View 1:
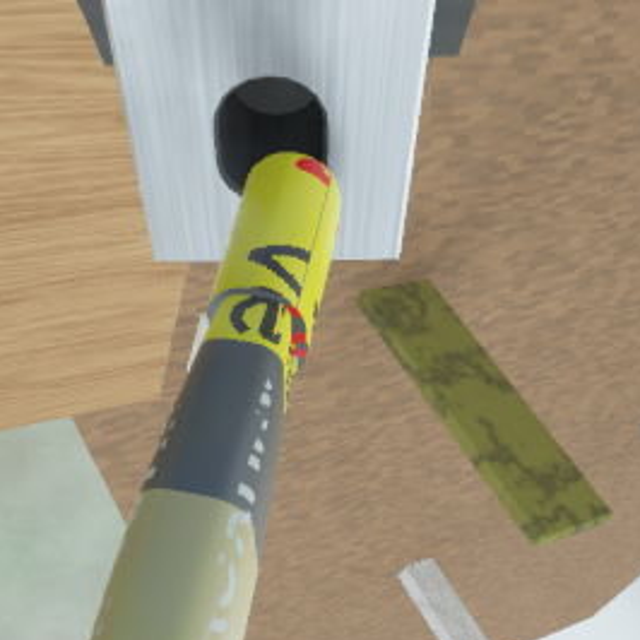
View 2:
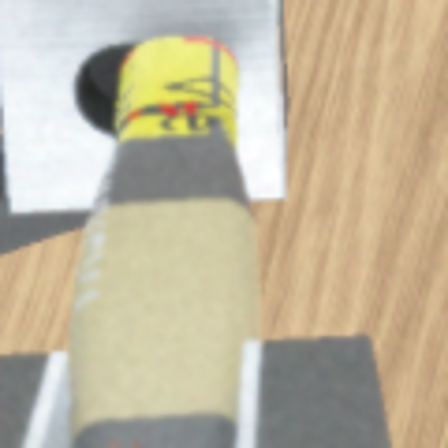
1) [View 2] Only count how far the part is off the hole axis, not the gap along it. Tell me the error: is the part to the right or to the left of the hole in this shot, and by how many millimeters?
To the right, 3.3 millimeters
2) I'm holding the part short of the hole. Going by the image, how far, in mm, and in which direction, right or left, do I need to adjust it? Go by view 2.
3.3 mm, left
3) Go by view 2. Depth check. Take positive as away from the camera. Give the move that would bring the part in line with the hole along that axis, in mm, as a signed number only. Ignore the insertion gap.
+3.0
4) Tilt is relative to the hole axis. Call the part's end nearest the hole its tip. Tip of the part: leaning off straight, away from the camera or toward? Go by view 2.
Toward
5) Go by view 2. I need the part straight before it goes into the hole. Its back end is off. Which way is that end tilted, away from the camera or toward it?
Away from the camera.
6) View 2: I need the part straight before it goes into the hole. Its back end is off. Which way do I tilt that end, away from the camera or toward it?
Toward the camera.
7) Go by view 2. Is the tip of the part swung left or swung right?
It's swung left.
